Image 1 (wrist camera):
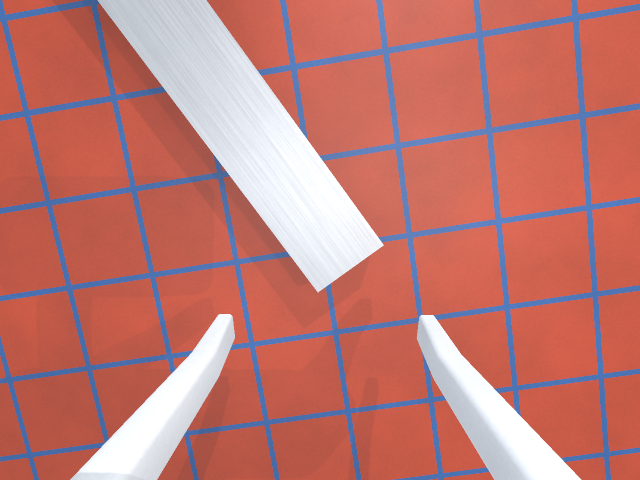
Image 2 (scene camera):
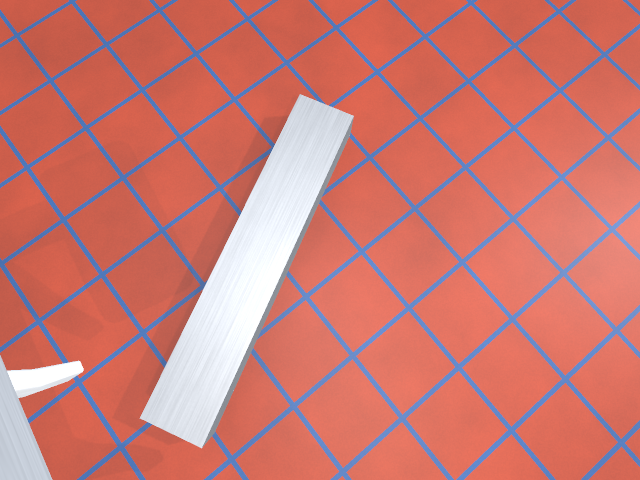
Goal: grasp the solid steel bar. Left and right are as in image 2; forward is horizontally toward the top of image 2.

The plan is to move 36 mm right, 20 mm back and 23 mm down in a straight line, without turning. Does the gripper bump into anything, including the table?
Yes.
